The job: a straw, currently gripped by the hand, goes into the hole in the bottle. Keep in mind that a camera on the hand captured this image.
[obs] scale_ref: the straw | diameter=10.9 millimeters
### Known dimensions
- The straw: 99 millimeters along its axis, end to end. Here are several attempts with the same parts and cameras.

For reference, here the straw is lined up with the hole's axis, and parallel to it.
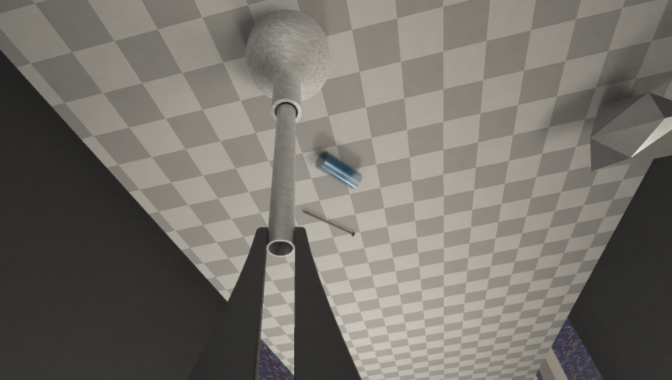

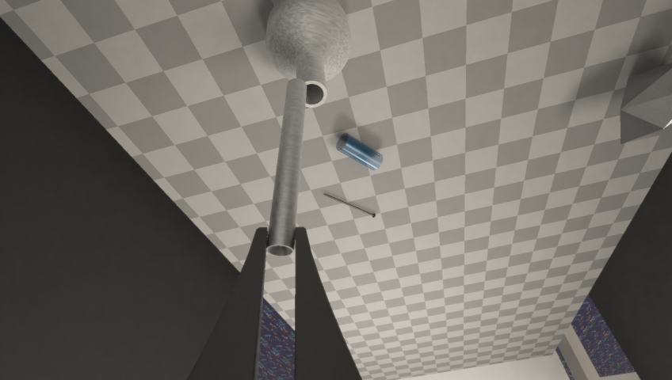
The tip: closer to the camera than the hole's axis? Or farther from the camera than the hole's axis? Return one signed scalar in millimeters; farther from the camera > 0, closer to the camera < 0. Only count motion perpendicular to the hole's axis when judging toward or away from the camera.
-9.2
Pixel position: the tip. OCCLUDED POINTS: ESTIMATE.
(296, 86)

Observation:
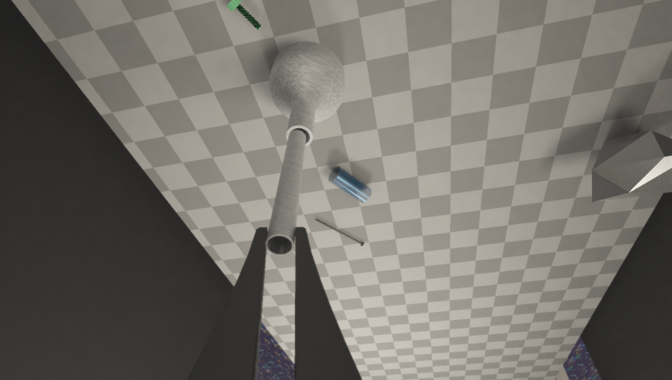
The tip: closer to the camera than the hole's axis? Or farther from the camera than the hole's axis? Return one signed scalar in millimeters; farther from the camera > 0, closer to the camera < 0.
-9.2
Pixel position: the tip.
(297, 138)

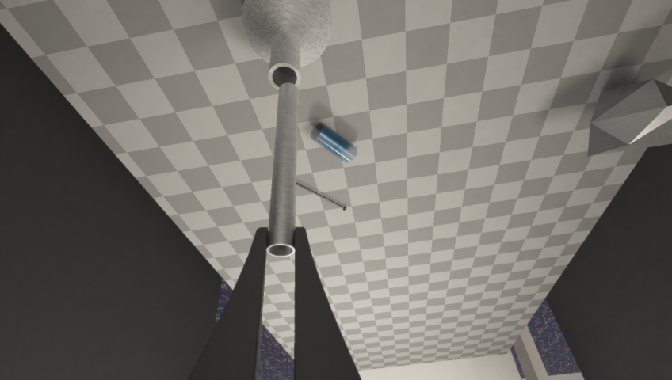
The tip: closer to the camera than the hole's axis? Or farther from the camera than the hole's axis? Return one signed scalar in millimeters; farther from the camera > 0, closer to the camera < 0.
4.6
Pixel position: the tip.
(288, 90)

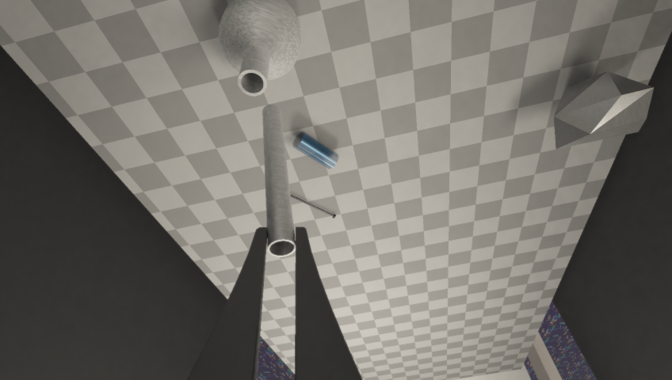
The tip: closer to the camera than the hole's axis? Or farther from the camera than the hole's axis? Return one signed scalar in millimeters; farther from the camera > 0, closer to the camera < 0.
2.0
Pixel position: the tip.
(271, 112)

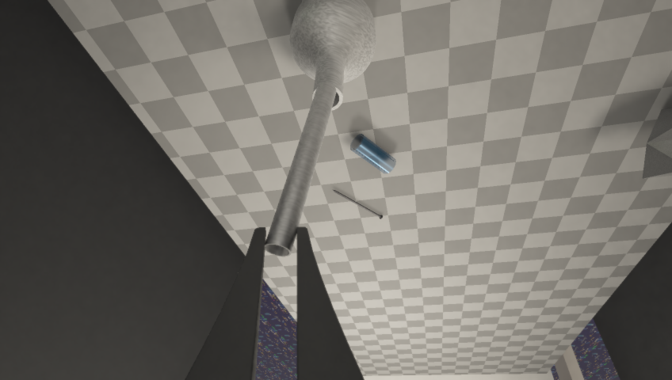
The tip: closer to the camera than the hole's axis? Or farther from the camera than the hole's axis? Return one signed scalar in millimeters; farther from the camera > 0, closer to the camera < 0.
-9.7
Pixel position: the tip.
(326, 90)
